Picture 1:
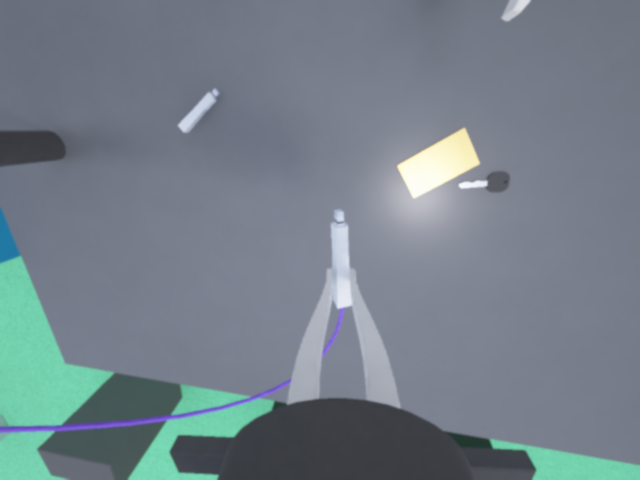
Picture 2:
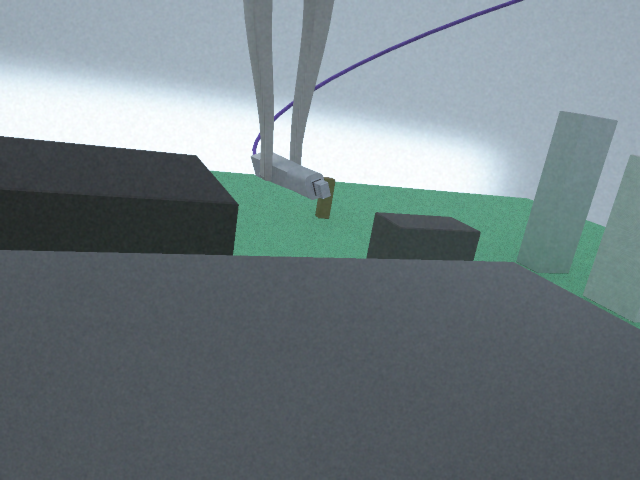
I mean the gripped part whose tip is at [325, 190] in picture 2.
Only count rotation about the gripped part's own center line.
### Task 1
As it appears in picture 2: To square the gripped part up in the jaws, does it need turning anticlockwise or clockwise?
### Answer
clockwise
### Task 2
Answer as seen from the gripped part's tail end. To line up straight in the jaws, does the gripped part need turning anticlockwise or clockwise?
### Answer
anticlockwise
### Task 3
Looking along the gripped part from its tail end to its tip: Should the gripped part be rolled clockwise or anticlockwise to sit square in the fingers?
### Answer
anticlockwise
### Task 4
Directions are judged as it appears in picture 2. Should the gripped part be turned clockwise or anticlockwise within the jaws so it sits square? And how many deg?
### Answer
clockwise, 18°
